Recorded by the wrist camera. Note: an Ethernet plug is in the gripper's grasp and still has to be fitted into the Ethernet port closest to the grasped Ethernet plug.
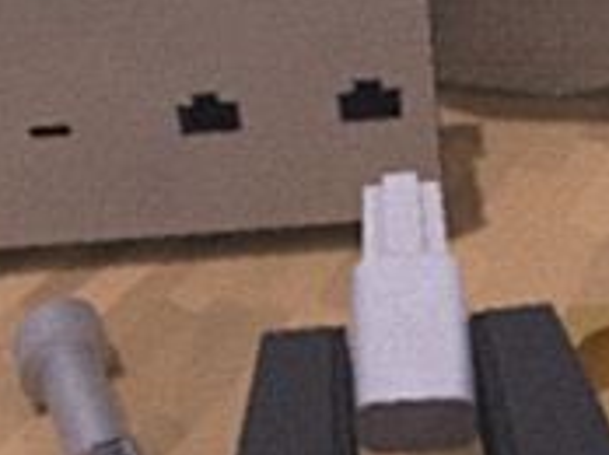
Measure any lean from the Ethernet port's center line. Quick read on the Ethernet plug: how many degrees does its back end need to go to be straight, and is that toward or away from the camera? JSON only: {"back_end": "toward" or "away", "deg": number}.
{"back_end": "toward", "deg": 9}
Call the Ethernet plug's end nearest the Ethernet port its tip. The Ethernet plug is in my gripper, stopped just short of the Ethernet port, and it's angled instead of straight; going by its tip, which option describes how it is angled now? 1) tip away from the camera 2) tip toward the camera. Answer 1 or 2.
2
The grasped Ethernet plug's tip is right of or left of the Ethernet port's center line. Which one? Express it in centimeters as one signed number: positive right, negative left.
+0.49
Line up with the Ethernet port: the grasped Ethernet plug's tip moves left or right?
Left
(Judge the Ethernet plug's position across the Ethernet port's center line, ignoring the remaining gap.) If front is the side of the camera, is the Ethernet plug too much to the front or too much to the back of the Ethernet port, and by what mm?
Too much to the front, 3.8 mm.
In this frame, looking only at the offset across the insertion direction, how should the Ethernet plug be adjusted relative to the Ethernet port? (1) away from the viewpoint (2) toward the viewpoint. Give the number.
1
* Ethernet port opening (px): (370,105)
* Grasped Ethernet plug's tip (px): (402,198)
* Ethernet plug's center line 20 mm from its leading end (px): (409,311)
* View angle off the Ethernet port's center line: 33°
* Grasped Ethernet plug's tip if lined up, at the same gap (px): (372,219)
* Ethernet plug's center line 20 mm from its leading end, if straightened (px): (408,294)
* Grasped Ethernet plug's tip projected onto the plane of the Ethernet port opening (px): (395,87)
